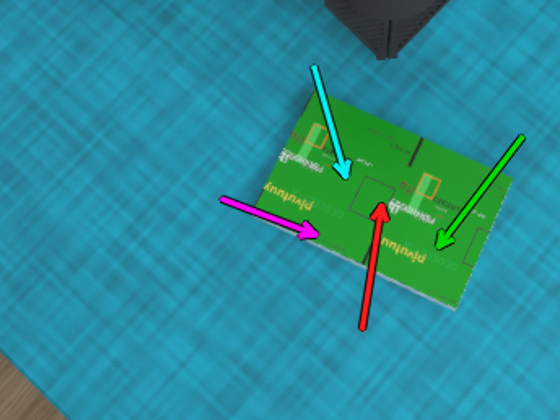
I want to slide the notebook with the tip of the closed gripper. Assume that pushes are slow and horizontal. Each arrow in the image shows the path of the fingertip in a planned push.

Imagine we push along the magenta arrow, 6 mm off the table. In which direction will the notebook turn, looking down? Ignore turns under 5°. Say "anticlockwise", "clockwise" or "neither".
anticlockwise

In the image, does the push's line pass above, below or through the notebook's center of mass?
Below it

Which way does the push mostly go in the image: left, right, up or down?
right

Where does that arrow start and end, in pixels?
From (222, 199) to (314, 234)
